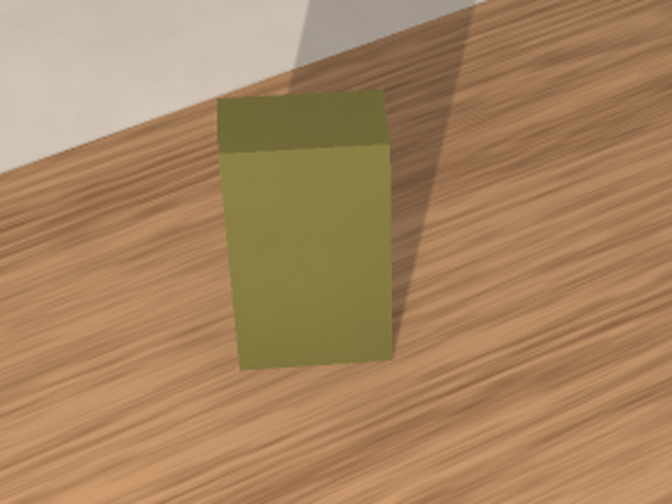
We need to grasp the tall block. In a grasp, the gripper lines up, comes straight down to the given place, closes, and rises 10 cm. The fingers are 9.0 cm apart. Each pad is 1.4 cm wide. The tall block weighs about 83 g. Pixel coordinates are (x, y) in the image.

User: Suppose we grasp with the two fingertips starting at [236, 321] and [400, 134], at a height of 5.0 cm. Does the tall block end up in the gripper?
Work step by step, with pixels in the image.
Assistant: Way in: clear.
The fingers overlap it by 3.5 cm from their tips.
Width at the pads: 3.6 cm
Once gripped, the pads press on it head-on.
Weight: about 83 g
Center of mass: [308, 235], 0.6 cm horizontally from the middle of where it's gripped
The pads can hold that.
Answer: Yes.
